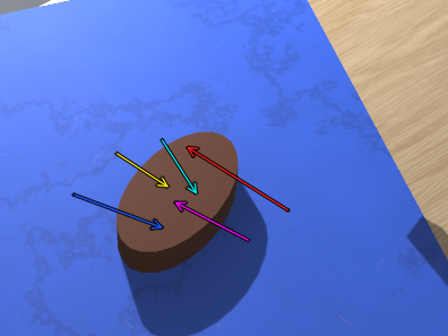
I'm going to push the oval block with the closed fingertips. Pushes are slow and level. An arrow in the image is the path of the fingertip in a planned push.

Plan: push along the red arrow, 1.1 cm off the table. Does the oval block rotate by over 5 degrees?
Yes
